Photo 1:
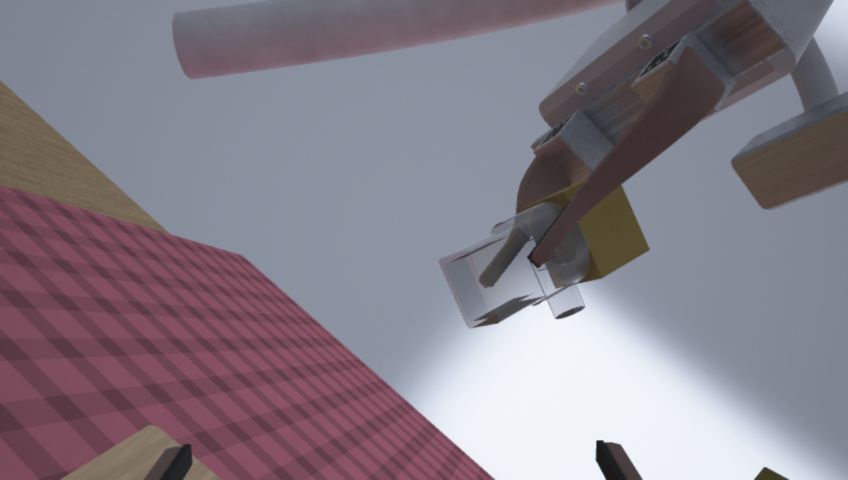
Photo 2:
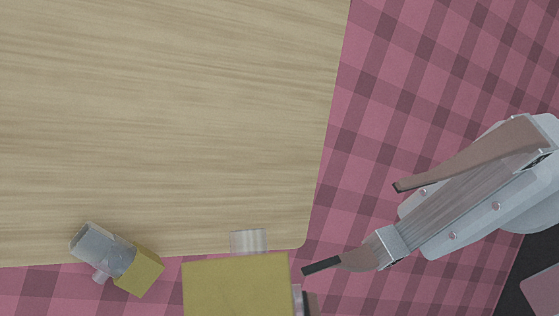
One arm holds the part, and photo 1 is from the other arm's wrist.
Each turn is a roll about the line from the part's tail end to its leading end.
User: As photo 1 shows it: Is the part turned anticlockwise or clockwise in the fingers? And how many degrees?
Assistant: clockwise, 5°

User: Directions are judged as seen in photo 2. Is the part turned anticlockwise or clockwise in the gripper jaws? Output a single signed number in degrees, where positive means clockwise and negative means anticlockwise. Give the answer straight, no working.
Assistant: -5
